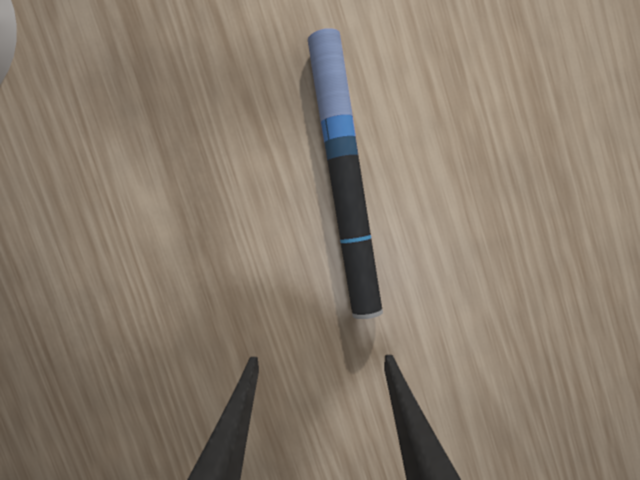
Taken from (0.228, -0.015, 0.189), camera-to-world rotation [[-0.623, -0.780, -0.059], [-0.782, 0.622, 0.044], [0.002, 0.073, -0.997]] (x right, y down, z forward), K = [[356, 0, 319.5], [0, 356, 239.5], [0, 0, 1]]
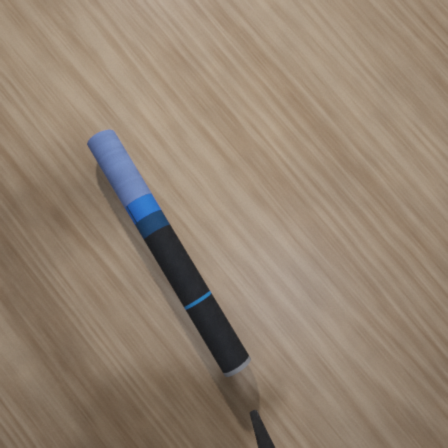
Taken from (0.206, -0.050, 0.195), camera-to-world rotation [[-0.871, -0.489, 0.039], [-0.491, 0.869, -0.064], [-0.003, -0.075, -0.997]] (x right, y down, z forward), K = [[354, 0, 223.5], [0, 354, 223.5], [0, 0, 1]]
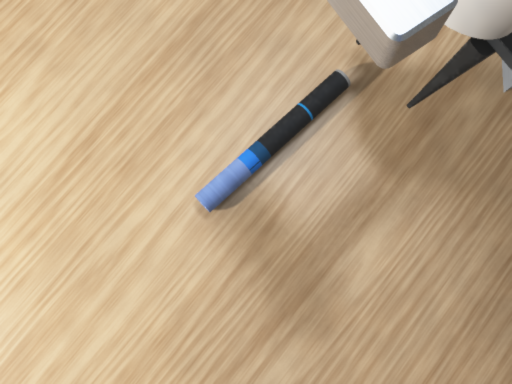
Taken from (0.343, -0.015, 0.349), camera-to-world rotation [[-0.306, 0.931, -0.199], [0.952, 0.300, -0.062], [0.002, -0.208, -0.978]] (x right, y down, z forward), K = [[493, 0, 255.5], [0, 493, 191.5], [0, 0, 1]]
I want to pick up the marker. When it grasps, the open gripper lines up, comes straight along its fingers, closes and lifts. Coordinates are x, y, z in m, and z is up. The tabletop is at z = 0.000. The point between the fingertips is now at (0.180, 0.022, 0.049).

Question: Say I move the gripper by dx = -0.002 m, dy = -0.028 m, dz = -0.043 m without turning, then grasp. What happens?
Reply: It's held firmly, and lifts cleanly.

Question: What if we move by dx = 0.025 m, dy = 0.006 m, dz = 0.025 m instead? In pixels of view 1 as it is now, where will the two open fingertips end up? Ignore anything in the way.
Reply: (184, 349) and (338, 346)

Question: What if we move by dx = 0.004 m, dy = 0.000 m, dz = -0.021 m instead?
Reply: (260, 338) and (371, 337)

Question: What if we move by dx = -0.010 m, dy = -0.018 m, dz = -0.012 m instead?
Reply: (308, 344) and (424, 342)
